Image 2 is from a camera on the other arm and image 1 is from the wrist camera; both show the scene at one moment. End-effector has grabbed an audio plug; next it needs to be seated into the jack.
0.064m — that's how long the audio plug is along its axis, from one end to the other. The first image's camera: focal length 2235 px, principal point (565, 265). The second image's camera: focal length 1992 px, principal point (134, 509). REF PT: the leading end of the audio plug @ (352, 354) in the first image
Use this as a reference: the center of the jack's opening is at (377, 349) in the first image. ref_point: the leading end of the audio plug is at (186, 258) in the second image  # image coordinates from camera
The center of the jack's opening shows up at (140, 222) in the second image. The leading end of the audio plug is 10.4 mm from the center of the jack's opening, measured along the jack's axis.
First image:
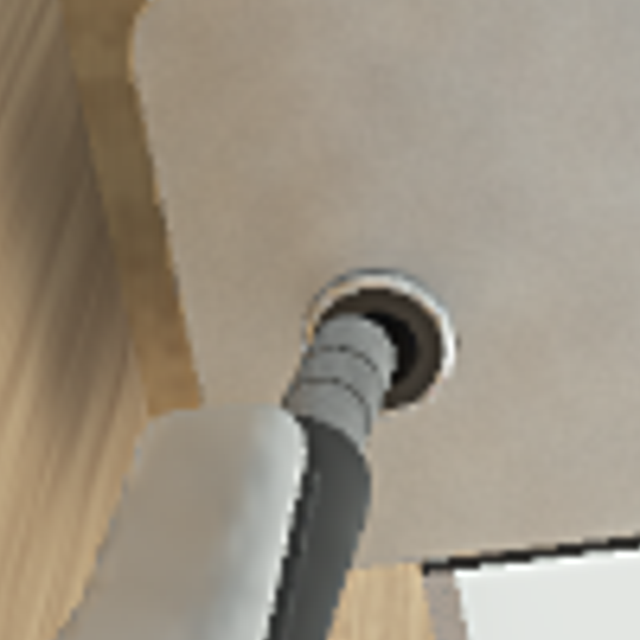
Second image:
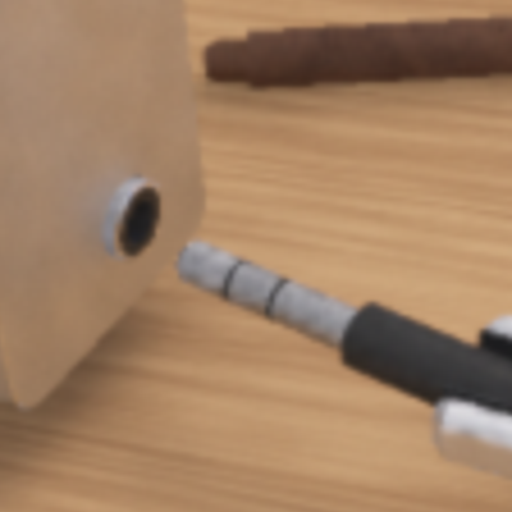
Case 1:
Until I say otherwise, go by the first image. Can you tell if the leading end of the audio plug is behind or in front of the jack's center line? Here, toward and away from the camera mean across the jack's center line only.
in front
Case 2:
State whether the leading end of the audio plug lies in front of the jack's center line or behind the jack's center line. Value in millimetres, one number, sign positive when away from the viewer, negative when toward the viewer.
-3
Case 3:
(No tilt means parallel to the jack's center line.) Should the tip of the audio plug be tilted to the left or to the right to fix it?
The tip should be tilted to the left.
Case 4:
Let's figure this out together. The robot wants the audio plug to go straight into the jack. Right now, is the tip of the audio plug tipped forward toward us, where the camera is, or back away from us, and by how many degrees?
Back away from us, 5 degrees.
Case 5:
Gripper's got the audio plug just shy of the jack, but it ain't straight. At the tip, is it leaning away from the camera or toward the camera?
Away
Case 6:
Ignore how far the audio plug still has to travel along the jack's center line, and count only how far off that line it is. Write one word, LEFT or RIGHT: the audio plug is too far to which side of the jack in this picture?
LEFT
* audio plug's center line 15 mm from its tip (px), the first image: (326, 415)
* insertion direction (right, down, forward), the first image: [0.01, -0.33, 0.94]
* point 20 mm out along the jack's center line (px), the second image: (257, 260)
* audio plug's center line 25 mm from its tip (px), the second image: (330, 321)
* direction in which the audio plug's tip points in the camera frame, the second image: [-0.77, -0.40, 0.50]
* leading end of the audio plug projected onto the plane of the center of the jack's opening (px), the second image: (126, 238)
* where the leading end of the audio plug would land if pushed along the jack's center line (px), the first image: (365, 306)
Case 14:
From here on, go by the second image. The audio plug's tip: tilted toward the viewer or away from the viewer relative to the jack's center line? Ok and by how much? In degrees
4 degrees away
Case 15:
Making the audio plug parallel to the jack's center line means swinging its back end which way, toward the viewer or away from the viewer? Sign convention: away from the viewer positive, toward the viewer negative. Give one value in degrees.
4
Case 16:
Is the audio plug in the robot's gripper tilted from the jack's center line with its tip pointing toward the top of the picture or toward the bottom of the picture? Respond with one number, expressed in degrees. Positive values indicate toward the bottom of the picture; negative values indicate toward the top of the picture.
-4
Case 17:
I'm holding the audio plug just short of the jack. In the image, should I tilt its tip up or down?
Down
